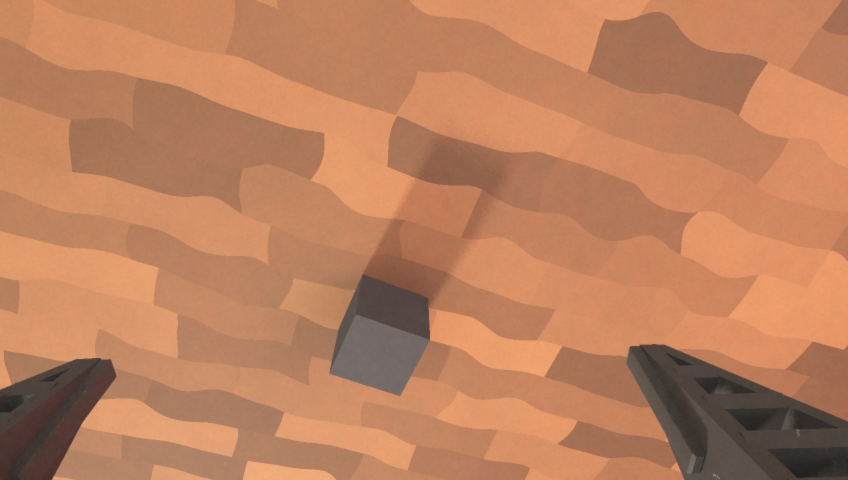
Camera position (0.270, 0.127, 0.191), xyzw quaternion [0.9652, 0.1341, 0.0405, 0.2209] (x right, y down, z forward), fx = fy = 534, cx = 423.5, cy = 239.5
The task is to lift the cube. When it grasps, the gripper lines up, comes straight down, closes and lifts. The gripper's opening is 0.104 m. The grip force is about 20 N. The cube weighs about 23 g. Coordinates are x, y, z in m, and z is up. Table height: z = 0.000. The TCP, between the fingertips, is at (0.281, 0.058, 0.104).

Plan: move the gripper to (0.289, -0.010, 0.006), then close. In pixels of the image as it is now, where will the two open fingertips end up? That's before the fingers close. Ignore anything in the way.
(243, 343) and (490, 337)

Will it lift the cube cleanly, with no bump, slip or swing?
Yes.

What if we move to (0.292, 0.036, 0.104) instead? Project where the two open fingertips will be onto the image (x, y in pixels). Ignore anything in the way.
(161, 453) and (627, 441)

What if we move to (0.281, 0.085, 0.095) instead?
(143, 231) and (669, 219)
